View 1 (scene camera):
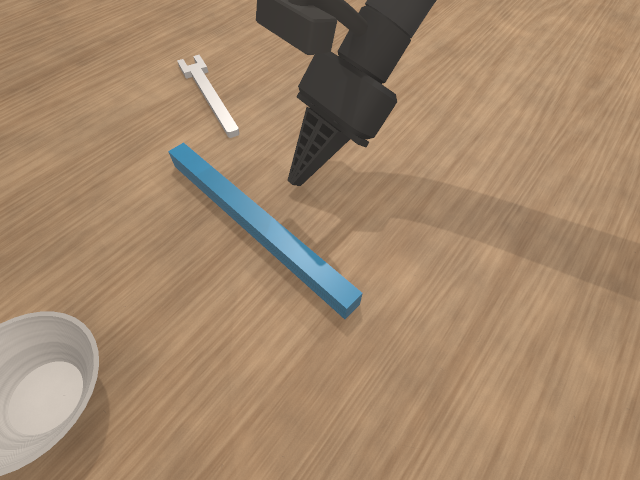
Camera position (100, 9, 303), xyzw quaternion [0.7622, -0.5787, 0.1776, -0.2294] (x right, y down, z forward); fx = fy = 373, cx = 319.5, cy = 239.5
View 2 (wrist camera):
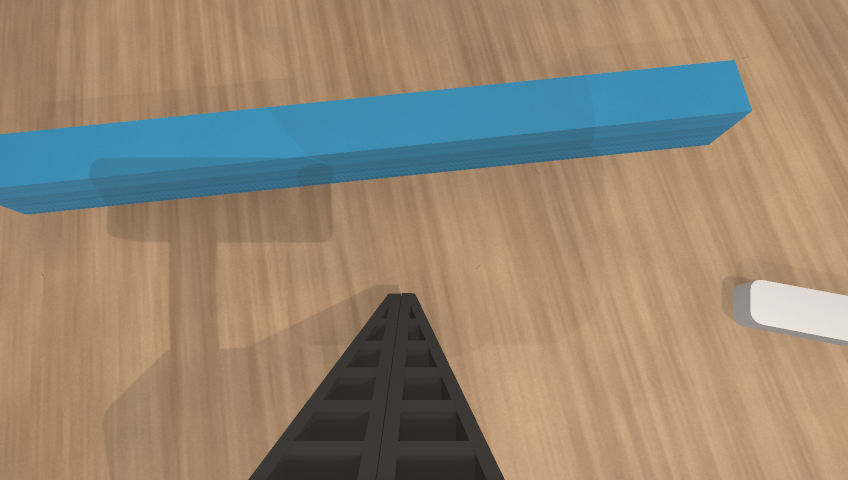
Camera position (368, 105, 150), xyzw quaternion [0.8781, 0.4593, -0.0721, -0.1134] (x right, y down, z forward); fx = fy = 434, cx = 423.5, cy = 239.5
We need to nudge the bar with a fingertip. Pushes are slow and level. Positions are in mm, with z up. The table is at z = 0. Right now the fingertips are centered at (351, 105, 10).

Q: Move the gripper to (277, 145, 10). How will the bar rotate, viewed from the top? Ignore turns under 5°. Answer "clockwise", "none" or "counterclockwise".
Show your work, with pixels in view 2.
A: The push goes from (402, 311) to (382, 85).
In view 2, it goes mostly up.
The center of mass is at (362, 141).
The push's line passes right of the center of mass.
Pushing up, right of the center of mass, turns it counterclockwise.
Answer: counterclockwise

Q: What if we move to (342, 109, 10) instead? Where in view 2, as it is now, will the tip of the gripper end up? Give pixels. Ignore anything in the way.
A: (398, 282)

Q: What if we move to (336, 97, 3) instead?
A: (361, 292)
